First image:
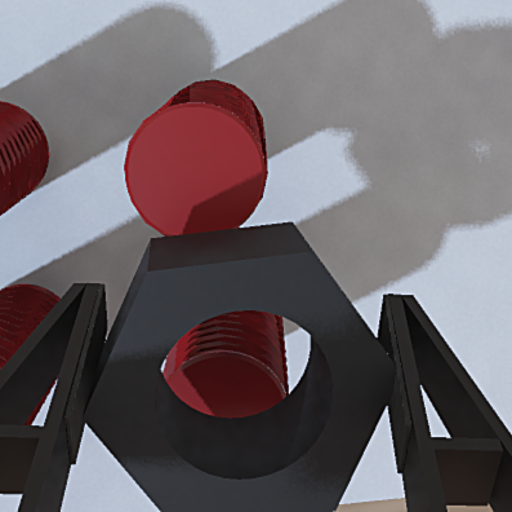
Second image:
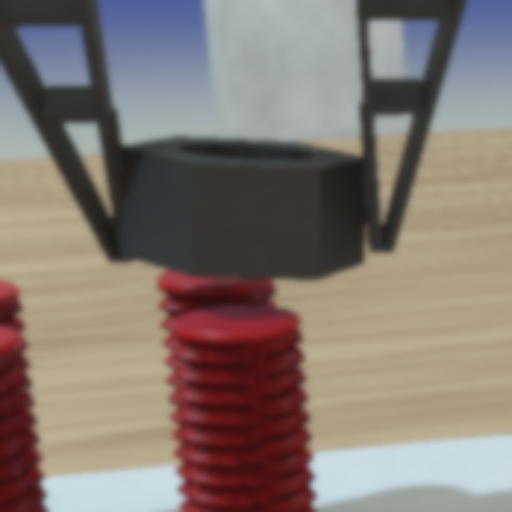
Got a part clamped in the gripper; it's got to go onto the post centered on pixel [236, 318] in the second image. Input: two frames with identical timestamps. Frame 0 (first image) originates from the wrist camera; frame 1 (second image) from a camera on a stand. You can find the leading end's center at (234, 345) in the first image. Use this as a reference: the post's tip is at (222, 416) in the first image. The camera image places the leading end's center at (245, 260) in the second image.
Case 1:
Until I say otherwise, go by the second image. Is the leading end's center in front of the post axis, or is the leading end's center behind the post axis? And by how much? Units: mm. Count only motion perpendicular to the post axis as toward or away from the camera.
Behind, 13.0 mm
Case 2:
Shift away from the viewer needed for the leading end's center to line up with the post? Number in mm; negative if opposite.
-13.0
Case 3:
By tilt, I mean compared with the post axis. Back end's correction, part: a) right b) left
b
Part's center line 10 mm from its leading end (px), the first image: (240, 373)
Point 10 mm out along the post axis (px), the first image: (219, 449)
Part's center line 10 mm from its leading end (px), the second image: (246, 196)
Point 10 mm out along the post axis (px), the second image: (230, 253)
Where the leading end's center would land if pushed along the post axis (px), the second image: (249, 299)
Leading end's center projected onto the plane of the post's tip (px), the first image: (235, 329)
